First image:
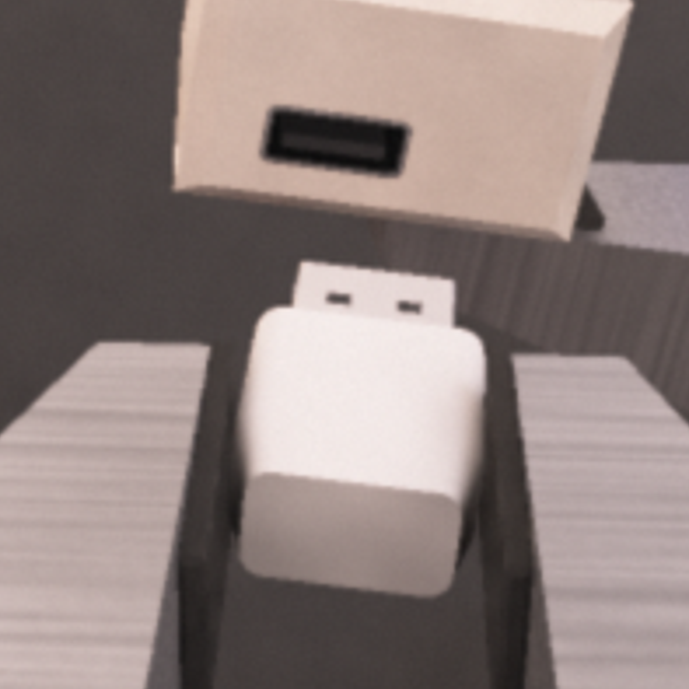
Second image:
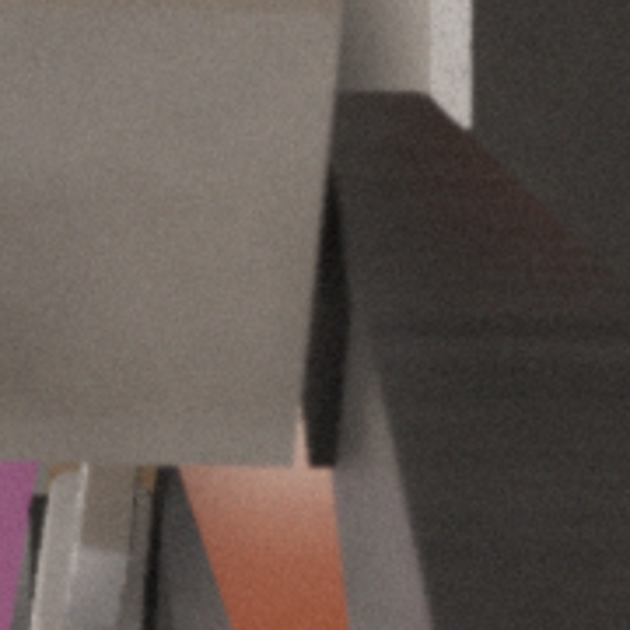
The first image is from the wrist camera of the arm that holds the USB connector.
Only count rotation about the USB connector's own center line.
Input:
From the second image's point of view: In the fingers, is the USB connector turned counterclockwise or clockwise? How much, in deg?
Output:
4.8° counterclockwise
